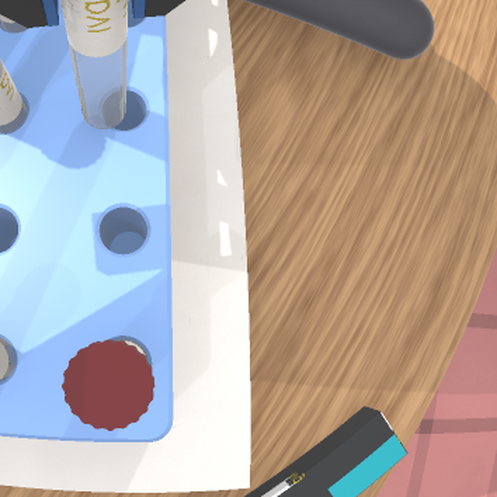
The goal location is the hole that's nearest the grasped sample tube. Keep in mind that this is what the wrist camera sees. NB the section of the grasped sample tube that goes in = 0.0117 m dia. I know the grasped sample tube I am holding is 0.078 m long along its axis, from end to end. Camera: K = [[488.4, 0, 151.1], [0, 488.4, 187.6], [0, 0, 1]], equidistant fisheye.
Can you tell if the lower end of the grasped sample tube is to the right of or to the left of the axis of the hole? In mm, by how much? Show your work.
Lower end at (104, 110), hole at (124, 108)
Gap along the axis ≈ 2.9 mm
Pushed straight in, it lands at (104, 114)
Its miss has a component of 19.9 px to the left
Scale that way ≈ 3.67 px/mm
Offset = 19.9 / 3.67 = 5.4 mm
So: left, 5.4 mm
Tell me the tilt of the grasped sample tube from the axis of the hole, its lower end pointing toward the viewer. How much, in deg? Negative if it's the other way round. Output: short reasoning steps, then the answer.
If it were straight, the grasped sample tube would be seen about 26° from end-on
It's seen about 24° from end-on
Its top leans 26 - 24 = 2° toward the viewer, so its lower end points away from the viewer
So: -2
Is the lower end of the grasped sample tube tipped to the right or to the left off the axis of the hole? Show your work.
Lower end at (104, 110)
30 mm back along its center line: (99, 53)
If it were straight, that would be at (91, 50)
The difference has a component of 6.7 px to the right
At about 4.75 px/mm, that's 6.7 / 4.75 = 1.4 mm
Its top leans asin(1.4 / 30) = 3° that way, so its lower end points to the left
So: left
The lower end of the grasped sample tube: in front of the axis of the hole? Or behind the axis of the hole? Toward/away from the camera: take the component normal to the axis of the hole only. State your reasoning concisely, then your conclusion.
Lower end at (104, 110), hole at (124, 108)
Gap along the axis ≈ 2.9 mm
Pushed straight in, it lands at (104, 114)
Its miss has a component of 3.1 px toward the viewer
Scale that way ≈ 3.31 px/mm
Offset = 3.1 / 3.31 = 0.9 mm
So: in front
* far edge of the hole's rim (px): (120, 89)
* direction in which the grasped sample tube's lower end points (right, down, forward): [-0.05, 0.25, 0.97]
